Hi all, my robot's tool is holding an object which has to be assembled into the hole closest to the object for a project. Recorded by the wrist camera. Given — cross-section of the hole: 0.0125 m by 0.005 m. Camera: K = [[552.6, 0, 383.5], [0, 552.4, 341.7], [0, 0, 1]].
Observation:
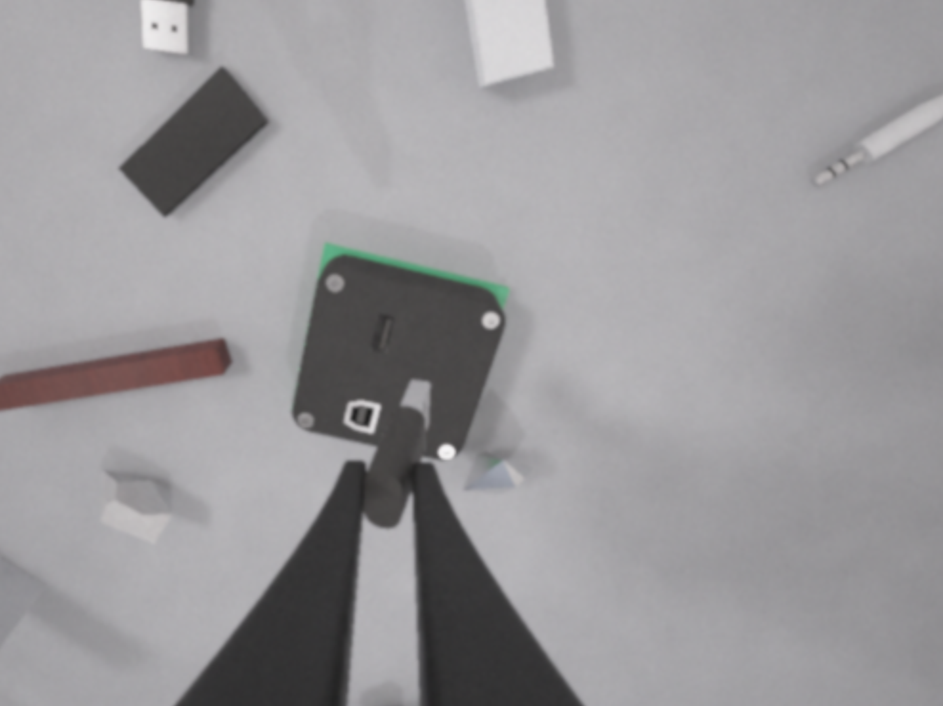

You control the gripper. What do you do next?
Tilt the object's tail end 13° to the right and 4° nearer to the camera, pivoting on its tip. Turn it 12° clockwise, as seen from its tail end. Move the object 10.2 mm to the left and 0.8 mm nearer to the camera. Then guide it straight in.
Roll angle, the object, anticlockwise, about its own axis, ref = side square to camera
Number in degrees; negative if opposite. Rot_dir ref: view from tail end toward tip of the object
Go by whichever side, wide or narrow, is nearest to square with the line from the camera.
15
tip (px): (419, 402)
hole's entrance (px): (382, 334)
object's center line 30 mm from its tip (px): (387, 487)
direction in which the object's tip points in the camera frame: [0.26, -0.44, 0.86]
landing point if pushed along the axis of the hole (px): (415, 337)
